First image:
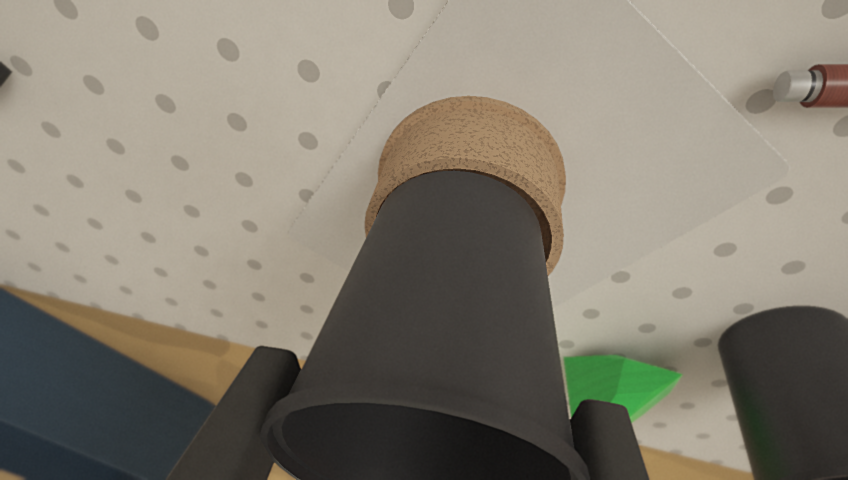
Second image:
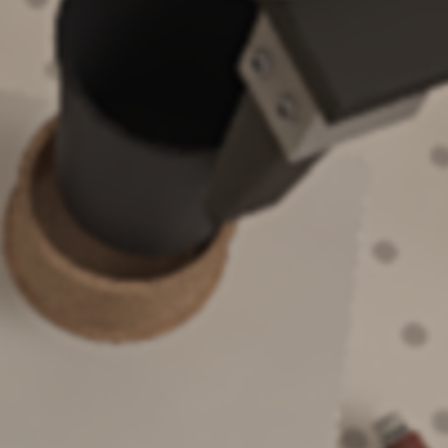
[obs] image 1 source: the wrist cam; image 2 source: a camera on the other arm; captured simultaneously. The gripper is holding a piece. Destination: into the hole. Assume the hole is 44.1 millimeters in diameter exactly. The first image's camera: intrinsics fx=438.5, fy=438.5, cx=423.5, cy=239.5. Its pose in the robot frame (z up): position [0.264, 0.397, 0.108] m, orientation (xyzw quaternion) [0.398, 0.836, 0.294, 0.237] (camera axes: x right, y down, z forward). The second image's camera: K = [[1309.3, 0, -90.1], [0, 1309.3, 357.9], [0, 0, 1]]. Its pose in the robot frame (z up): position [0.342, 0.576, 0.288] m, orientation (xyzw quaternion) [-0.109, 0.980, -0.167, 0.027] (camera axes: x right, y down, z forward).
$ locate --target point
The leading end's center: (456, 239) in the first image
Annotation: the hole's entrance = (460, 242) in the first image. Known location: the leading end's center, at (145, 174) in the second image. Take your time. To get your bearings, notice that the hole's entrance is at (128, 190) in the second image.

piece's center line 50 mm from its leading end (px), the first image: (422, 453)
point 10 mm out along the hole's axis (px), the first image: (456, 271)
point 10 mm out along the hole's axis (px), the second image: (135, 168)
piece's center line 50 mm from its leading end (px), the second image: (187, 46)
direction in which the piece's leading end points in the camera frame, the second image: [0.02, 0.33, 0.94]
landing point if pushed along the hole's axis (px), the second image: (143, 181)
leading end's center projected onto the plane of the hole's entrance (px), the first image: (458, 230)
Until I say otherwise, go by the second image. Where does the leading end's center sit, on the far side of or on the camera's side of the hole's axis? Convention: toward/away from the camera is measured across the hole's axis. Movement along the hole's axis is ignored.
far side
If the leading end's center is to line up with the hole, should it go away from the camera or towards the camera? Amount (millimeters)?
towards, 3.2 mm
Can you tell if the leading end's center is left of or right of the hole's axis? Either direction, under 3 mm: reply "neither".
neither
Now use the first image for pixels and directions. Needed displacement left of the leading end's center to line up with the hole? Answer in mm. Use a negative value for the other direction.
-1.0
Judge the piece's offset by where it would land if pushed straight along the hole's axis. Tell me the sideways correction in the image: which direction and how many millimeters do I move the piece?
Right, 1.0 mm
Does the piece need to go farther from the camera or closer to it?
Farther from the camera, by 3.9 mm.
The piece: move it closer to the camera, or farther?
Farther
